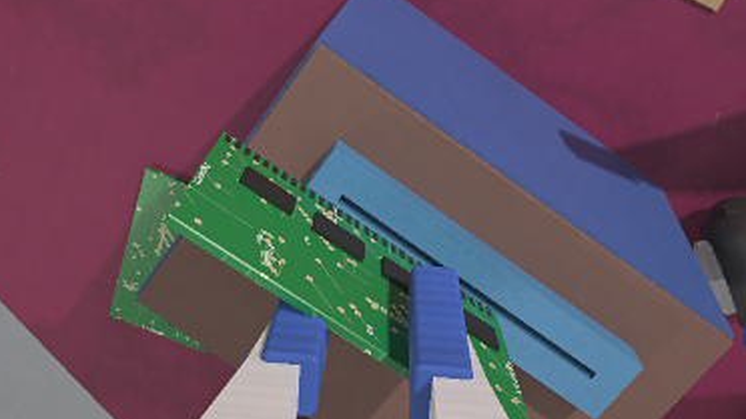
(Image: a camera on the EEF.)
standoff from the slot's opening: 5.3 mm
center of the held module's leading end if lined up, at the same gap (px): [470, 302]
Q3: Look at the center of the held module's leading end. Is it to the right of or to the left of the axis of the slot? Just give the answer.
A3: left
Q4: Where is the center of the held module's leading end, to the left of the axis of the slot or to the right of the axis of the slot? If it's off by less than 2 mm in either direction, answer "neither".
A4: left
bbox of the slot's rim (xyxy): [339, 196, 593, 378]
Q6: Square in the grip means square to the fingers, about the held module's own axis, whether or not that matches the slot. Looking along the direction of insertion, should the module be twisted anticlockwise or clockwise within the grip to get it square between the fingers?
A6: anticlockwise
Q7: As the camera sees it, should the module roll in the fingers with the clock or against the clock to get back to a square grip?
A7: against the clock
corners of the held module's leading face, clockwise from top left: [229, 134], [491, 308], [485, 314], [224, 141]
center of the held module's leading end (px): [361, 227]
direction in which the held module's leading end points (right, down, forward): [0.01, -0.22, 0.97]
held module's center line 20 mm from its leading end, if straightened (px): [352, 277]
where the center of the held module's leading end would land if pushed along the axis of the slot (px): [363, 216]
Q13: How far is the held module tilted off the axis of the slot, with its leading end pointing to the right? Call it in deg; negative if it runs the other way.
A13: -3
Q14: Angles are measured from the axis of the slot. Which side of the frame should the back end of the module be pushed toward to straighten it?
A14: Left
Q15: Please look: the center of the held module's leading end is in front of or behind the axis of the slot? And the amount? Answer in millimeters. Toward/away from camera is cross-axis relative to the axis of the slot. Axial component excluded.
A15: 14.8 mm in front
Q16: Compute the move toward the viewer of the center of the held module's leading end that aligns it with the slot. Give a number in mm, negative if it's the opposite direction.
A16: -14.8
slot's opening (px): [468, 288]
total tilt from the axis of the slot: 3°
